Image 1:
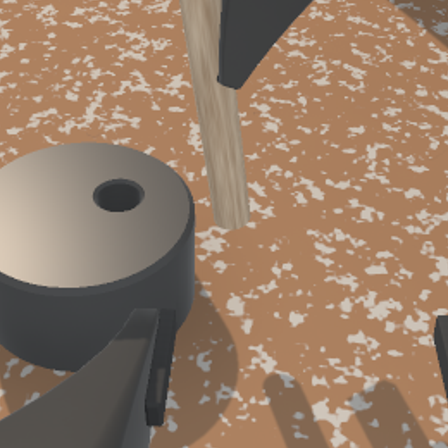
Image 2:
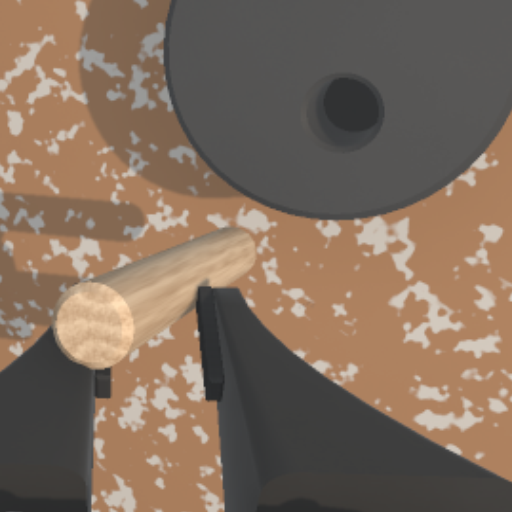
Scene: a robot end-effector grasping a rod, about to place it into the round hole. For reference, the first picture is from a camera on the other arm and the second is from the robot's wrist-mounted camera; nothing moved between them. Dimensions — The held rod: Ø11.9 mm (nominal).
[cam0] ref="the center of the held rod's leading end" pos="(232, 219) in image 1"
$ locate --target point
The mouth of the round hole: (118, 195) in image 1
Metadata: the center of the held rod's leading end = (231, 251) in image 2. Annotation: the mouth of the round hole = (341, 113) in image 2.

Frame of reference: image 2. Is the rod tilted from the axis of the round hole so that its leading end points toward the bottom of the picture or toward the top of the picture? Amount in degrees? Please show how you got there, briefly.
Leading end at (231, 251)
50 mm back along its center line: (168, 284)
If it were straight, that would be at (165, 321)
The difference has a component of 36.3 px toward the top of the picture
At about 5.37 px/mm, that's 36.3 / 5.37 = 6.8 mm
Its rear end leans asin(6.8 / 50) = 8° that way, so its leading end points toward the bottom of the picture
Answer: down, 8°
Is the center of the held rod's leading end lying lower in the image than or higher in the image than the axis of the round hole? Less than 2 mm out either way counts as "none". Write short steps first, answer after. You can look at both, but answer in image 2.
Leading end at (231, 251), round hole at (341, 113)
Gap along the axis ≈ 0.8 mm
Pushed straight in, it lands at (232, 250)
Its miss has a component of 144.5 px toward the bottom of the picture
Scale that way ≈ 4.37 px/mm
Offset = 144.5 / 4.37 = 33.1 mm
Answer: lower
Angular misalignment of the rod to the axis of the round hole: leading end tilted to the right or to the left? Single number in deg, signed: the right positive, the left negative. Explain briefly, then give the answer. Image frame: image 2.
Leading end at (231, 251)
50 mm back along its center line: (168, 284)
If it were straight, that would be at (165, 321)
The difference has a component of 1.6 px to the right
At about 5.48 px/mm, that's 1.6 / 5.48 = 0.3 mm
Its rear end leans asin(0.3 / 50) = 0° that way
Answer: 0
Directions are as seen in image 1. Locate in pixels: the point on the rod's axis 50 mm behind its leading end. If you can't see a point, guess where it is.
(215, 93)
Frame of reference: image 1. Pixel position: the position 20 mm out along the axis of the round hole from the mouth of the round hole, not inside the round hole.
(114, 147)
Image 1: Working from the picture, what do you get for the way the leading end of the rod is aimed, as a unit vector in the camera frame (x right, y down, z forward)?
[0.09, 0.71, 0.70]
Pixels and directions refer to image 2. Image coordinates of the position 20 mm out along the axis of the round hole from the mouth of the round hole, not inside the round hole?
(330, 122)
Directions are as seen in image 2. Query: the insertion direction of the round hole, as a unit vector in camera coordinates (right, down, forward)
[0.39, -0.20, 0.90]
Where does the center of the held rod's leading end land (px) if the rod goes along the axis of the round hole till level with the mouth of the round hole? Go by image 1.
(232, 221)
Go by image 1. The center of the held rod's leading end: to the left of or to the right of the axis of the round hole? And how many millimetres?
right, 37.3 mm
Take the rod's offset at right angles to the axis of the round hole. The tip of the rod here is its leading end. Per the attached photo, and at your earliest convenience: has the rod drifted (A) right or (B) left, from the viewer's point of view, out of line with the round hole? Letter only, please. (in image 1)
A
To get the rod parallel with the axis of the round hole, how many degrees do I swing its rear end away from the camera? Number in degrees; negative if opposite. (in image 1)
1
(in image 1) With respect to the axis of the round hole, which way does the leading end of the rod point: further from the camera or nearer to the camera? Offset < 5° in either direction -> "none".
none
